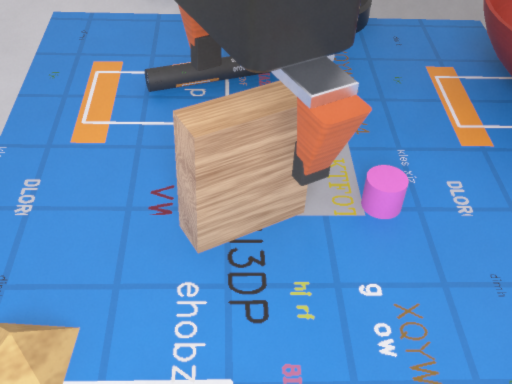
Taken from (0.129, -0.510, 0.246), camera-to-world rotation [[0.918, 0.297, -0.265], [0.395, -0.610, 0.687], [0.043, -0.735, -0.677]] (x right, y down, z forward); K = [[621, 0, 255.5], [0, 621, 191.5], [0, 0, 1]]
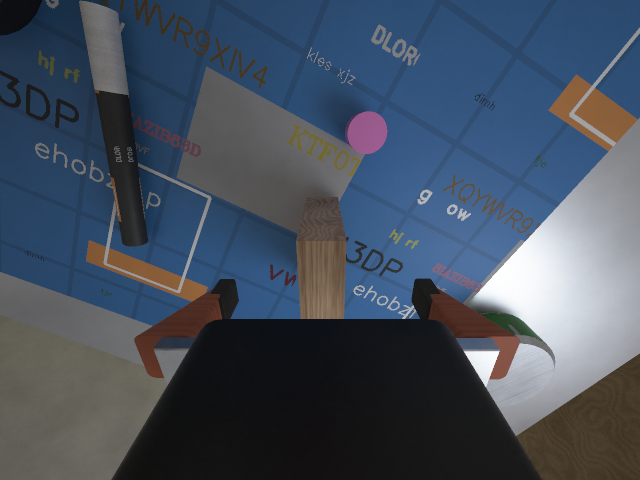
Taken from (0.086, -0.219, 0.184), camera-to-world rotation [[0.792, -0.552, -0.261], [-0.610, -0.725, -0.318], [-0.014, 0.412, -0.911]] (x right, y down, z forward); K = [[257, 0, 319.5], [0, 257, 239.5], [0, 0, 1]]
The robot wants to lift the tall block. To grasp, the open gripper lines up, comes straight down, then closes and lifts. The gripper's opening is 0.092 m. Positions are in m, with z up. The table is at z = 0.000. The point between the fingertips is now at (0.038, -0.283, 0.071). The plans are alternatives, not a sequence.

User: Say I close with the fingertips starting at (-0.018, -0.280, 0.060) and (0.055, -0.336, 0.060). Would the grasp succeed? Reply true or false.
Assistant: true

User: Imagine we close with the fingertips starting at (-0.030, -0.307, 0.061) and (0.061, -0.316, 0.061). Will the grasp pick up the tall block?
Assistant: No.

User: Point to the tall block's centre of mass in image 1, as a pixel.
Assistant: (244, 166)

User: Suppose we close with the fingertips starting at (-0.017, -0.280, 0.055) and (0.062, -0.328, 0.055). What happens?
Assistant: It's held firmly, and lifts cleanly.

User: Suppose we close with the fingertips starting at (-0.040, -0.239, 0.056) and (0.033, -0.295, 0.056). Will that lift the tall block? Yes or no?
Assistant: No

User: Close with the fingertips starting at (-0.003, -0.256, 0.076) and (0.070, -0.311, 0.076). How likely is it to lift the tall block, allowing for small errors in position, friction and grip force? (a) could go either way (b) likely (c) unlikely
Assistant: a
